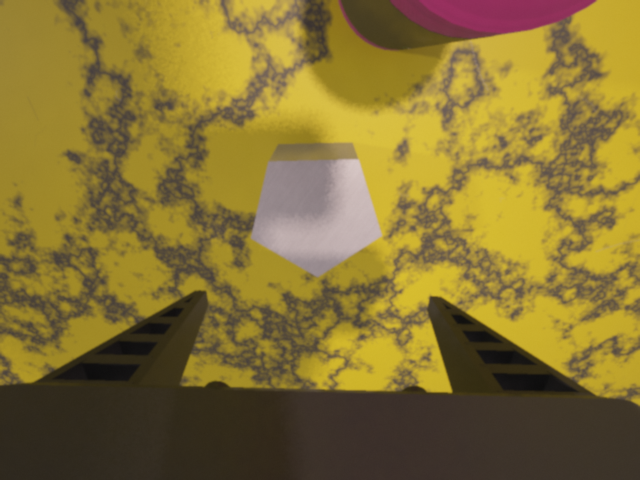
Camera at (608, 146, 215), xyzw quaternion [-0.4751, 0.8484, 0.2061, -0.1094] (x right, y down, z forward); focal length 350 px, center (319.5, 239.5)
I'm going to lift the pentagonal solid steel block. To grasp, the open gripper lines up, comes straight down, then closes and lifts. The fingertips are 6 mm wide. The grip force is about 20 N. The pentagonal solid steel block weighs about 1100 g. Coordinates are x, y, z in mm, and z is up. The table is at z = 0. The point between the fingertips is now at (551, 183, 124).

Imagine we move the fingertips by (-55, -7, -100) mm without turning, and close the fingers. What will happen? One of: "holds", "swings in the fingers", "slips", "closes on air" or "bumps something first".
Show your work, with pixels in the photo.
Open fingertips: (319, 257) and (432, 260)
Their height above the table: 24 mm
Way in: a finger hits the pentagonal solid steel block at (318, 276).
Answer: bumps something first
